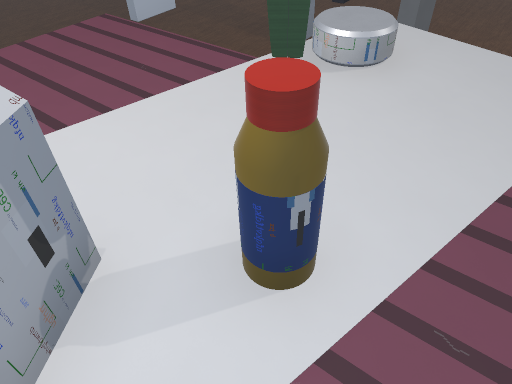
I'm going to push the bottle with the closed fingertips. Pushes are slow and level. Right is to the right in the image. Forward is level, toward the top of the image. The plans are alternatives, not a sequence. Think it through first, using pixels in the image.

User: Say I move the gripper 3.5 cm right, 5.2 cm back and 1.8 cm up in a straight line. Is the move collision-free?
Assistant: Path of the gripper's tip: (287, 55) to (403, 64)
Height above the table: 9.8 cm to 11.6 cm
Nothing is in the way.
Answer: Yes.

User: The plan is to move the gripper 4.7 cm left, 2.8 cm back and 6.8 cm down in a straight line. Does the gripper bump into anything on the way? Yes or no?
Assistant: Path of the gripper's tip: (287, 55) to (198, 204)
Height above the table: 9.8 cm to 2.9 cm
After 5.3 cm, the body of the gripper hits the bottle at (281, 58).
Answer: Yes
